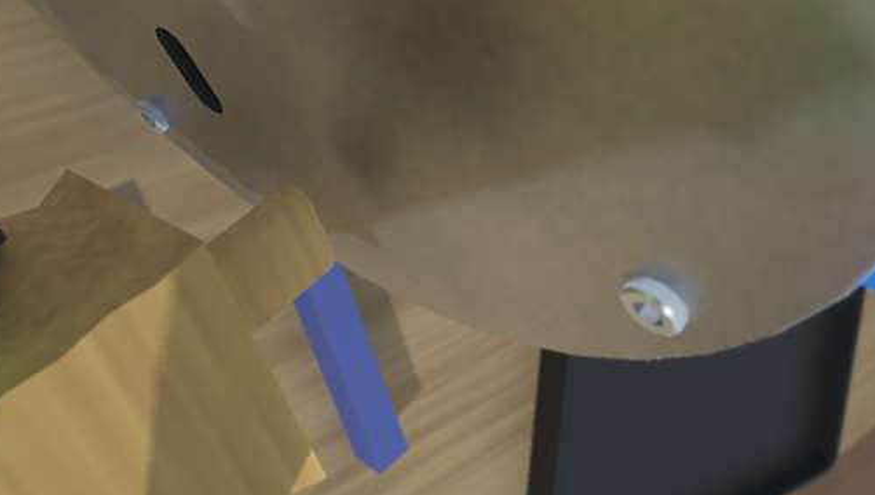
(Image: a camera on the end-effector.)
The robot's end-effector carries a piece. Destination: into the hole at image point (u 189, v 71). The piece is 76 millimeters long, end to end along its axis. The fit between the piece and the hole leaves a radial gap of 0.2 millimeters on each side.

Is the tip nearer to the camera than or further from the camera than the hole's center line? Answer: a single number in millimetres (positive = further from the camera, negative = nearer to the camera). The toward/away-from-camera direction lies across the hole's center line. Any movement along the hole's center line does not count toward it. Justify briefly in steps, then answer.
Tip at [311, 224], hole at [189, 71]
Gap along the axis ≈ 6.1 mm
Pushed straight in, it lands at [341, 194]
Its miss has a component of 26.6 px nearer to the camera
Scale that way ≈ 2.17 px/mm
Offset = 26.6 / 2.17 = 12.3 mm
Final answer: -12.3

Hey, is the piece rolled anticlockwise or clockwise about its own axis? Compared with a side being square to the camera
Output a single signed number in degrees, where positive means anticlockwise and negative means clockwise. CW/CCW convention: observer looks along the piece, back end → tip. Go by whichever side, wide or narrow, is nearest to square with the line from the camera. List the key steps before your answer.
Across its tip, its midline runs from [294, 185] to [328, 261]
Square to the camera, that would run from [280, 185] to [342, 262]
So it's rolled about 35° clockwise
Final answer: -35

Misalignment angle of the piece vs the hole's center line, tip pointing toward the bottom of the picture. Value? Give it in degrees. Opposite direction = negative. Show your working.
Tip at [311, 224]
30 mm back along its center line: [136, 364]
If it were straight, that would be at [150, 385]
The difference has a component of 26.1 px toward the top of the picture
At about 7.91 px/mm, that's 26.1 / 7.91 = 3.3 mm
Its back end leans asin(3.3 / 30) = 6° that way, so its tip points toward the bottom of the picture
Final answer: 6

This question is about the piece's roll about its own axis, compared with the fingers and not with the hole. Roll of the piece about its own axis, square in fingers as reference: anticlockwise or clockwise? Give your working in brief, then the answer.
Across its tip, its midline runs from [294, 185] to [328, 261]
Square in the fingers, that would run from [284, 183] to [338, 264]
So it's rolled about 24° clockwise
Final answer: clockwise

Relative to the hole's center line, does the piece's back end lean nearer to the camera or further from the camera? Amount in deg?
4° nearer

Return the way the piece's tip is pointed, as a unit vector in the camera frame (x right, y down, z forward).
[0.70, -0.55, 0.45]

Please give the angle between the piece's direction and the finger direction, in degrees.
55

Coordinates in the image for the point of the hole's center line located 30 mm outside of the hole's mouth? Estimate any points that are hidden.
[32, 207]

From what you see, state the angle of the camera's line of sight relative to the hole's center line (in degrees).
73

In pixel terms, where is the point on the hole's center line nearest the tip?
[159, 97]
